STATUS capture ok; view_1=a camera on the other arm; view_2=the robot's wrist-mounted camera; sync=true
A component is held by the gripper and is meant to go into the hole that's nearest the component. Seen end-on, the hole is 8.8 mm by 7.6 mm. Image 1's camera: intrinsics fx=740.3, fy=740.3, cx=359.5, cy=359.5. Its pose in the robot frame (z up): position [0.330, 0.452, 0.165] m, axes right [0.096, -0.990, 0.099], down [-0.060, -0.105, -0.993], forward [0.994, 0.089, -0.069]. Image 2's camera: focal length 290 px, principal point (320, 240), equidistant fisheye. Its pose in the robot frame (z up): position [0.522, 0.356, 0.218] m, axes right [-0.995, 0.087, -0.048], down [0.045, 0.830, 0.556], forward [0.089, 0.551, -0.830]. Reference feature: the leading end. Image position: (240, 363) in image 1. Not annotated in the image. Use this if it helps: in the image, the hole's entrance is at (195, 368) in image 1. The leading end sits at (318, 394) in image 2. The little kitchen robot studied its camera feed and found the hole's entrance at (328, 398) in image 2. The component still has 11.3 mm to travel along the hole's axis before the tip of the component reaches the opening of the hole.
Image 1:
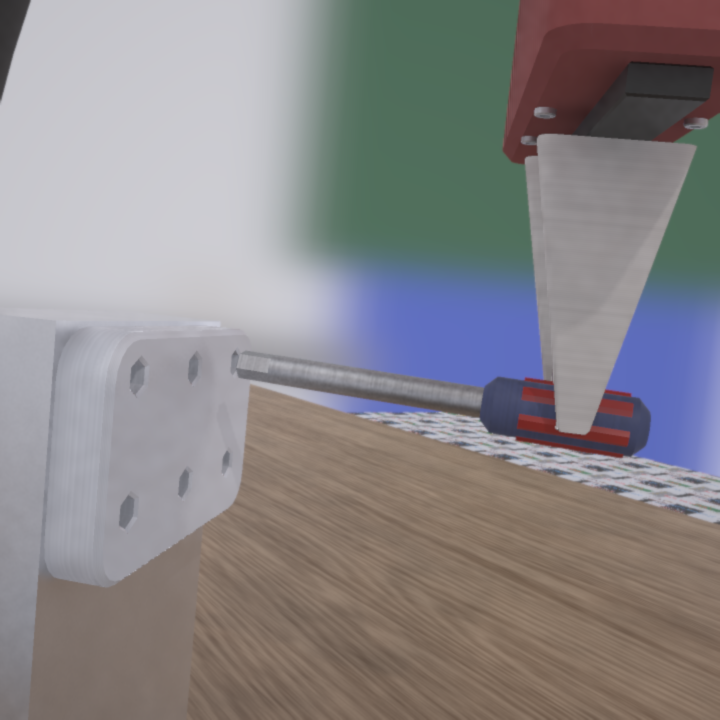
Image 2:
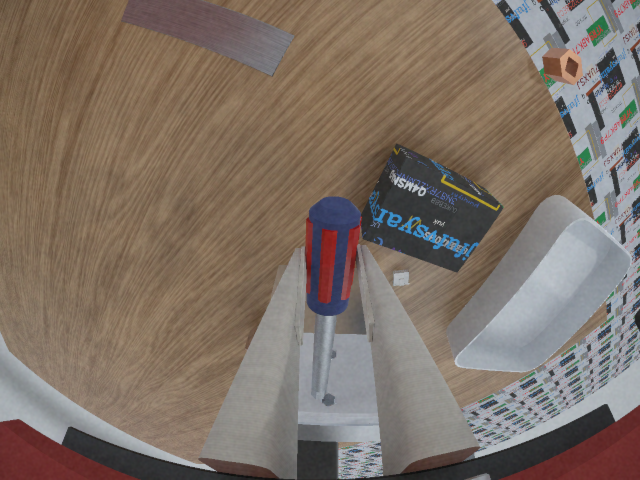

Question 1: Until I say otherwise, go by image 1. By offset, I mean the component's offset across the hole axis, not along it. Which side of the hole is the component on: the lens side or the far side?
the far side

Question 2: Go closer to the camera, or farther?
Closer.

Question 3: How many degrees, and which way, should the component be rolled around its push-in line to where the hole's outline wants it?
18° counterclockwise.

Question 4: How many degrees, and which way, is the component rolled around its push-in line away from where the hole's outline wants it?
18° clockwise.

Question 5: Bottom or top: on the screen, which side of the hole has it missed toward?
top

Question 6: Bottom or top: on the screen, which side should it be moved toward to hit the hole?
bottom

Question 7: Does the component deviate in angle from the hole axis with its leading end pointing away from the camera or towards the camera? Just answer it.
Away

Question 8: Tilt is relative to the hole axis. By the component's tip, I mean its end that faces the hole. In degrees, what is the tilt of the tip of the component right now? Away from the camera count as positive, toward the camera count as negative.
+2°

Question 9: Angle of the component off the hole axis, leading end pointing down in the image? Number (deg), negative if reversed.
-2

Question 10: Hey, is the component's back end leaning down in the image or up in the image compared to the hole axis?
Down
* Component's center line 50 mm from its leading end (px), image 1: (409, 391)
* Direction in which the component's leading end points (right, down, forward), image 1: [-0.96, -0.15, 0.22]
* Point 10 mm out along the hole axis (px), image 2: (329, 391)
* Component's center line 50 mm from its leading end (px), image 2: (323, 339)
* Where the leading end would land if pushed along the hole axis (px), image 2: (318, 402)
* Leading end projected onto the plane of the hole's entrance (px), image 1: (204, 359)
